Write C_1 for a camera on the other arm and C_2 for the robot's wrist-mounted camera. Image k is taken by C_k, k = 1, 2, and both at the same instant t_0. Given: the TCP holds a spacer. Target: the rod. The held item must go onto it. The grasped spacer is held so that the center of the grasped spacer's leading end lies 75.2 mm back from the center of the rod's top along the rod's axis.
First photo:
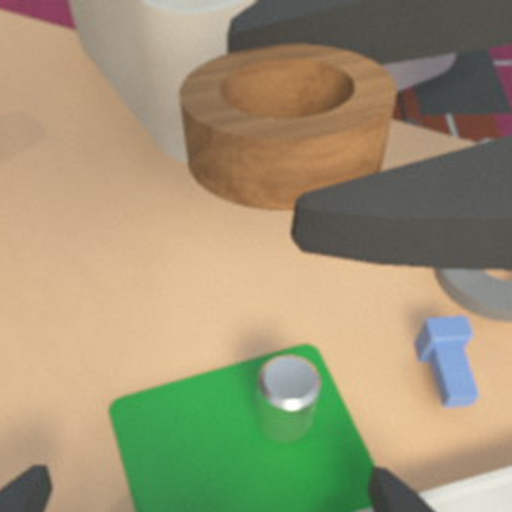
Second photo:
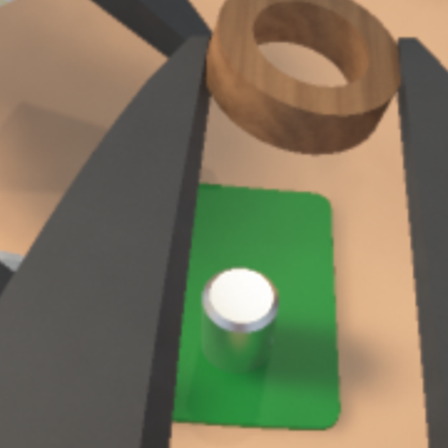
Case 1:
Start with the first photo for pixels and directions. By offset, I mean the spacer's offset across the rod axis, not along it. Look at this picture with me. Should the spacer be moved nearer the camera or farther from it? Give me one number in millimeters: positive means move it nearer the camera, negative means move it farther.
+2.8 mm
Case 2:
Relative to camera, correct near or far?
Near
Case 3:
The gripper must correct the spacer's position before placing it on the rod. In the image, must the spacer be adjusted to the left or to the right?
To the right
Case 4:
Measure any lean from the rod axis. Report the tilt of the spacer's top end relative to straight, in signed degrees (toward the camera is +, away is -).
-9°
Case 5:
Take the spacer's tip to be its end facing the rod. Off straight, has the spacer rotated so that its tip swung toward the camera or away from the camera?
Toward the camera
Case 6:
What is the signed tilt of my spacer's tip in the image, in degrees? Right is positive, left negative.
3°
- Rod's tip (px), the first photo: (289, 378)
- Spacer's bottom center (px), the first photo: (284, 156)
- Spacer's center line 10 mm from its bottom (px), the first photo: (286, 98)
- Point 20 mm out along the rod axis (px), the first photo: (295, 341)
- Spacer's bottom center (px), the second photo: (295, 82)
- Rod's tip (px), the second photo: (241, 295)
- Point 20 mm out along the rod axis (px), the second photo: (246, 255)
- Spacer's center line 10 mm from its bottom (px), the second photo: (309, 48)
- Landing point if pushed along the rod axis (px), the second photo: (263, 280)
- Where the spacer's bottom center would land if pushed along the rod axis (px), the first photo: (267, 368)
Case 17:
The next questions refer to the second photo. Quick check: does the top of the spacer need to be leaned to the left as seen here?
Yes.
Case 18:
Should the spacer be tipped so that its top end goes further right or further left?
left
